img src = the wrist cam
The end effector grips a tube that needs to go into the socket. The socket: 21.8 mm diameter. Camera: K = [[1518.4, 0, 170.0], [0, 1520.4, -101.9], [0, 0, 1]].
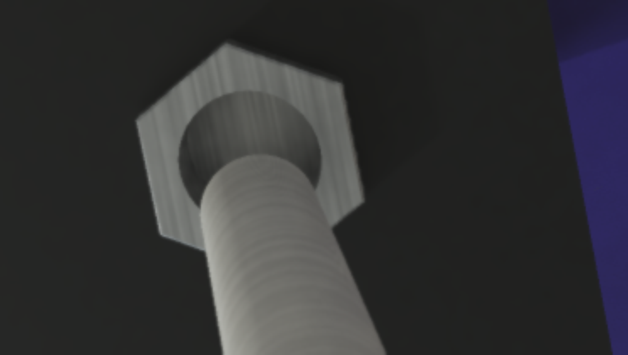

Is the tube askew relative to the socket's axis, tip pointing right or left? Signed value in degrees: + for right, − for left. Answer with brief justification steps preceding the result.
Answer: Tip at (259, 212)
30 mm back along its center line: (281, 286)
If it were straight, that would be at (245, 287)
The difference has a component of 35.1 px right
At about 8.09 px/mm, that's 35.1 / 8.09 = 4.3 mm
Its rear end leans asin(4.3 / 30) = 8° that way, so its tip points left
Final answer: -8
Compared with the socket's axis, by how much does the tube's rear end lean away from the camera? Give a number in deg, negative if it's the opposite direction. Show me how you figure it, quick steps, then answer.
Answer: Tip at (259, 212)
30 mm back along its center line: (281, 286)
If it were straight, that would be at (245, 287)
The difference has a component of 8.4 px closer to the camera
At about 7.73 px/mm, that's 8.4 / 7.73 = 1.1 mm
Its rear end leans asin(1.1 / 30) = 2° that way, so its tip points farther from the camera
Final answer: -2
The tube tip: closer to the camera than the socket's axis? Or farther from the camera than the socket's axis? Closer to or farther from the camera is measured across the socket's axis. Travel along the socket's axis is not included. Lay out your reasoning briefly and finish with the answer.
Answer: Tip at (259, 212), socket at (249, 161)
Gap along the axis ≈ 11.9 mm
Pushed straight in, it lands at (263, 187)
Its miss has a component of 22.9 px farther from the camera
Scale that way ≈ 6.4 px/mm
Offset = 22.9 / 6.4 = 3.6 mm
Final answer: farther
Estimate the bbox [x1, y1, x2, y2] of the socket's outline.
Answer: [178, 90, 321, 230]
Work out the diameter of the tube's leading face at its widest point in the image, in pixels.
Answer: 118 px
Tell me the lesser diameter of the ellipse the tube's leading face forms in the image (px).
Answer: 114 px
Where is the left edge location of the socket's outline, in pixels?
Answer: (179, 145)
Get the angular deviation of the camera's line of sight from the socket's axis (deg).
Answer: 16 deg
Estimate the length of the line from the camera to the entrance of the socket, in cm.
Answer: 23.4 cm
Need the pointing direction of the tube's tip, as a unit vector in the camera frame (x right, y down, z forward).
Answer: [-0.03, -0.10, 0.99]
